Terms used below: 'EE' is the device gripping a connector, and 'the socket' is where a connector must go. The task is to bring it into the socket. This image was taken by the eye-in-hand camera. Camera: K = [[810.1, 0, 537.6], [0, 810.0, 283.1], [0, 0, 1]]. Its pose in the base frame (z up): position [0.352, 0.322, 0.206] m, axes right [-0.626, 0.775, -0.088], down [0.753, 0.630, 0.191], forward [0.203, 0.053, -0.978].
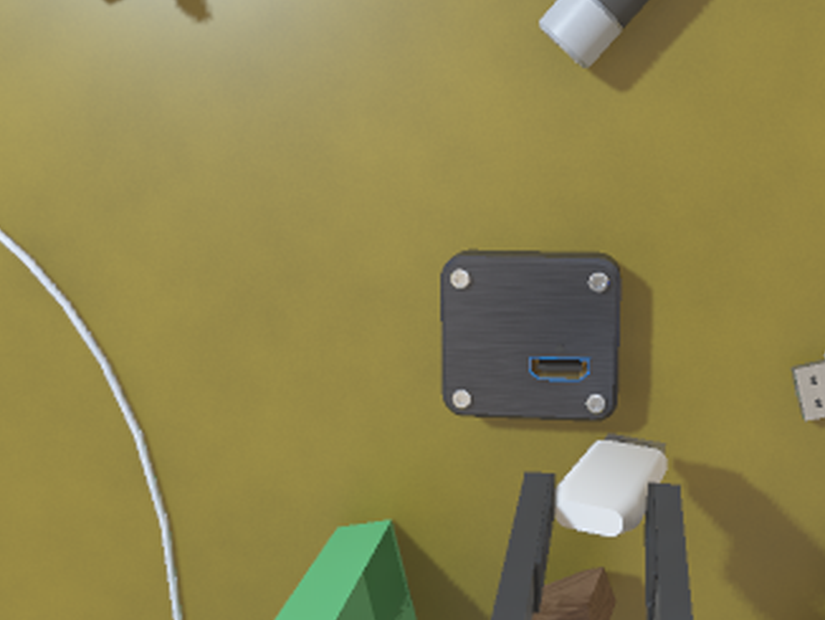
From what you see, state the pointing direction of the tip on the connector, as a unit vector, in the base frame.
[-0.08, 0.23, -0.97]
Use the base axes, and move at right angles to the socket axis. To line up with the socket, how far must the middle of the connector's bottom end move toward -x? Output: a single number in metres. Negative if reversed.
0.0002
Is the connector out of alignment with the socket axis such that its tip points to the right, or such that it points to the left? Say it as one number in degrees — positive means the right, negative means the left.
13
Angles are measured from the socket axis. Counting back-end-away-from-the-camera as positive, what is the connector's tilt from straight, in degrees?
-4 degrees
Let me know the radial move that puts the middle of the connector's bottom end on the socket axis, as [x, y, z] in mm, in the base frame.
[-0.2, -25.0, 0.0]
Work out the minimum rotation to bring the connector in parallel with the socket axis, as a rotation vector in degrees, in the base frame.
[-13, -5, 0]
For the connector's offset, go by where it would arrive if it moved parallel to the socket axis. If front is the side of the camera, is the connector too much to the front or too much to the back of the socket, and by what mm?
Too much to the back, 15.2 mm.
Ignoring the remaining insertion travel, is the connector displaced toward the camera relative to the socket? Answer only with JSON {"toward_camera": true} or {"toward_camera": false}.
{"toward_camera": false}
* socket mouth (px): [559, 369]
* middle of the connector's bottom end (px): [636, 446]
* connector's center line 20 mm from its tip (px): [618, 473]
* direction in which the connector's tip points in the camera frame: [0.31, -0.10, 0.94]
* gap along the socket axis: 0.0102 m
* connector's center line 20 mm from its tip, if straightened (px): [639, 482]
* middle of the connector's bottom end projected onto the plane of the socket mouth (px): [635, 431]
